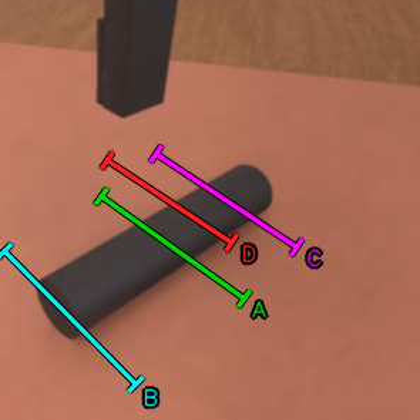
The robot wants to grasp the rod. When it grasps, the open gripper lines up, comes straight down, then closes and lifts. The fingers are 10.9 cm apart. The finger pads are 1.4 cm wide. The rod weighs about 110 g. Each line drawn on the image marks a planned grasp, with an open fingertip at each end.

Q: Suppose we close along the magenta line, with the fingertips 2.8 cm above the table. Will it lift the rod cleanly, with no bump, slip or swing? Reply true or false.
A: false
